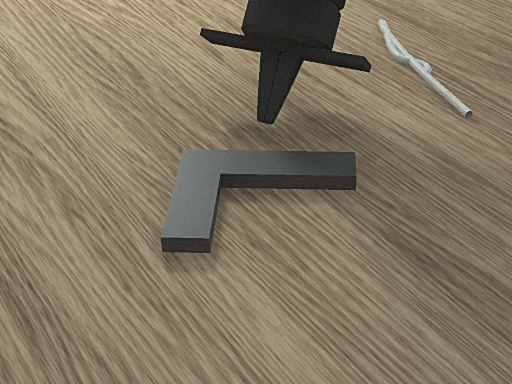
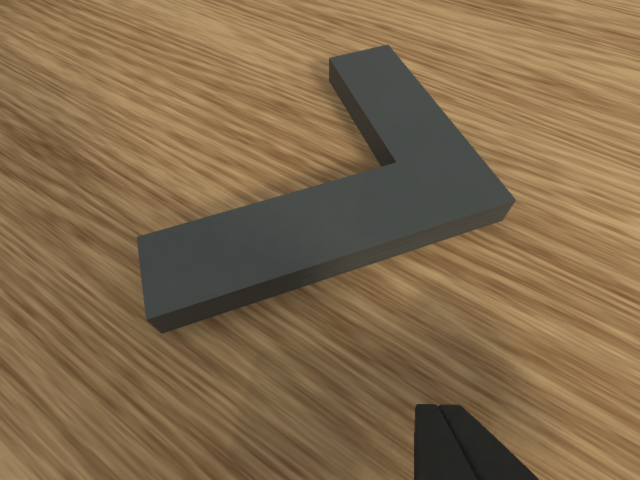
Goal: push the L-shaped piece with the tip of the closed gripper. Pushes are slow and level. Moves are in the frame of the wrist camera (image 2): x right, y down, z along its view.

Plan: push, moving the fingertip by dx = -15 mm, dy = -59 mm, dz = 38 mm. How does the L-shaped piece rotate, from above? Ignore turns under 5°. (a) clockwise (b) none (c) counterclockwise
b

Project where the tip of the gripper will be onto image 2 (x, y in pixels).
[362, 198]

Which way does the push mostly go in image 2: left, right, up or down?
up

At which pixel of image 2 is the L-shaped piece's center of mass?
[355, 177]

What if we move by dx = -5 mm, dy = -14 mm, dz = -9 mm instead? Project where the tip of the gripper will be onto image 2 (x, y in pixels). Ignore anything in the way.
[428, 371]

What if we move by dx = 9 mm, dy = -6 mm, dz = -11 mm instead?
[490, 407]

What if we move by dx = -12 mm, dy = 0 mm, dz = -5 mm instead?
[395, 424]

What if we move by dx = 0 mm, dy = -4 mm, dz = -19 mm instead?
[466, 440]
